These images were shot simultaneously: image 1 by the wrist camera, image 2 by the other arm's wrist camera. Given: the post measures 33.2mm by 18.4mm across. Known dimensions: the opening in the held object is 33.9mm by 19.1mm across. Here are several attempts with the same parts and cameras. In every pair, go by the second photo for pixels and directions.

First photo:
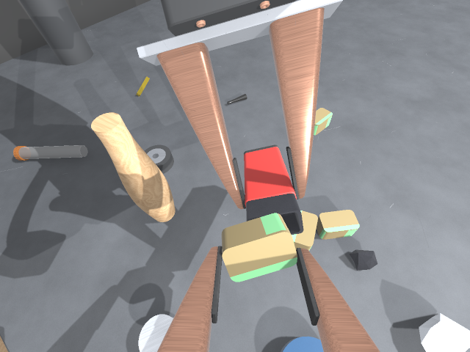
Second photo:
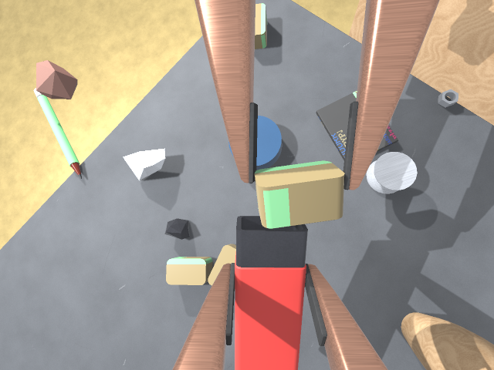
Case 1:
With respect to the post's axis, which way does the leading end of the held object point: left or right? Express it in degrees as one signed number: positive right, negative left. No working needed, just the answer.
6
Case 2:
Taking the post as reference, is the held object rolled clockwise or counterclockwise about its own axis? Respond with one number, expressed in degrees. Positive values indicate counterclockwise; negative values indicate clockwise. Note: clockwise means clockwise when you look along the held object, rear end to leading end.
3
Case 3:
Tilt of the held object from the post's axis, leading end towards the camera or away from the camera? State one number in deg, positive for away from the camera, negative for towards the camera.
10
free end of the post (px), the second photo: (270, 223)

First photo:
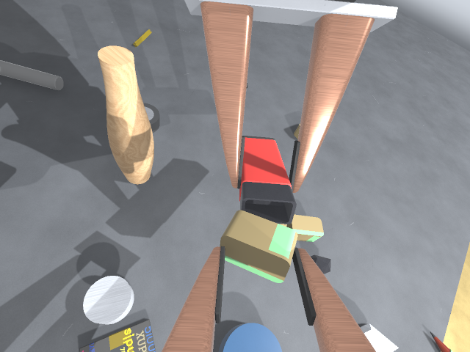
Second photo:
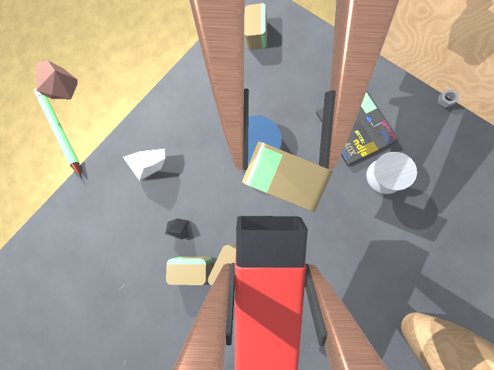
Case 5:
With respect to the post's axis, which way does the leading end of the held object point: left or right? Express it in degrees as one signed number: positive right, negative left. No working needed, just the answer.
-20
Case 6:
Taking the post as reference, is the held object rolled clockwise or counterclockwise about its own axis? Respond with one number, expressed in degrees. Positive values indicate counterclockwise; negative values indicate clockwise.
-2
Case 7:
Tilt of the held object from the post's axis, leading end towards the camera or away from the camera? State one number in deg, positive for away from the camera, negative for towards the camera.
-10
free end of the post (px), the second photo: (270, 223)
